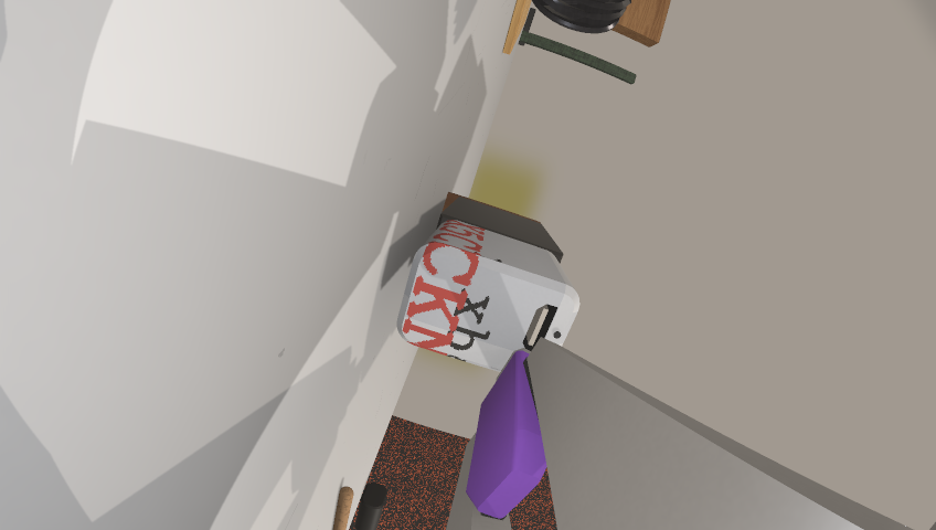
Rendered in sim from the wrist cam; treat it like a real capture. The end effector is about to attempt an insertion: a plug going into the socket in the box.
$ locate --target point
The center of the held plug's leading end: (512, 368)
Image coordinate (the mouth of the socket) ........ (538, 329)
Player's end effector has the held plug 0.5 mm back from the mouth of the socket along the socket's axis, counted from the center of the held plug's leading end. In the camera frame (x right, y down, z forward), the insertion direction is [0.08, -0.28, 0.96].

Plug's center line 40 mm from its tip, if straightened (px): (517, 483)
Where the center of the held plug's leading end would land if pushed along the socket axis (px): (511, 367)
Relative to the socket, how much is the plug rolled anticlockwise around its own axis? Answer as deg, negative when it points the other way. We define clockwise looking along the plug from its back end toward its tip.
-9.1
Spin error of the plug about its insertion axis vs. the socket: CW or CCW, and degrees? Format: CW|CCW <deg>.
CW 9.1
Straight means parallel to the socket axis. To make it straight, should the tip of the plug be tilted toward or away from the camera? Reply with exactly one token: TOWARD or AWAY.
TOWARD
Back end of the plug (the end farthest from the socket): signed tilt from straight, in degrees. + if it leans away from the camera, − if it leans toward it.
-4.8°
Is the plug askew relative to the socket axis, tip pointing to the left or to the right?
Right
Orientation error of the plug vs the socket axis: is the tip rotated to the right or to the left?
Right
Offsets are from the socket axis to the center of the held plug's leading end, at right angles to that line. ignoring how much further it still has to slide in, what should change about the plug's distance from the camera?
make it closer
